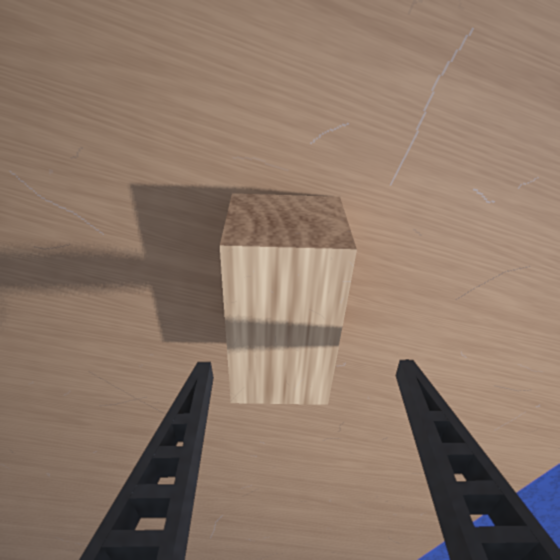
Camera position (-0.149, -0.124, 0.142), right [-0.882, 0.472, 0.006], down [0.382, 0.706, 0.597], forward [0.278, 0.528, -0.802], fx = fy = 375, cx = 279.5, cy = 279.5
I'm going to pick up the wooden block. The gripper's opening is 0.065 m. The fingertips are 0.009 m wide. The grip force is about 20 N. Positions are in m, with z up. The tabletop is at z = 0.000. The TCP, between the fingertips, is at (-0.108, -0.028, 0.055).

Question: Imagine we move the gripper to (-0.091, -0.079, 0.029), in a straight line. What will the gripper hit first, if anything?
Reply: The wooden block

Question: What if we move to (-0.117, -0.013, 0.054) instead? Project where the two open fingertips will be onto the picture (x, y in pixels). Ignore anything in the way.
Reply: (255, 384) and (432, 382)

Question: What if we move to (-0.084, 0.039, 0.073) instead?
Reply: (249, 513) and (403, 511)

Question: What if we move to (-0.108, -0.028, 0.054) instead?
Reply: (212, 368) and (396, 366)

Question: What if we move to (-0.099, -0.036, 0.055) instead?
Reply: (179, 365) and (366, 363)

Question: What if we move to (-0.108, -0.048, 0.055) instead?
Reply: (178, 334) and (378, 332)

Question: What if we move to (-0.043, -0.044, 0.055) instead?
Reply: (44, 398) and (217, 396)
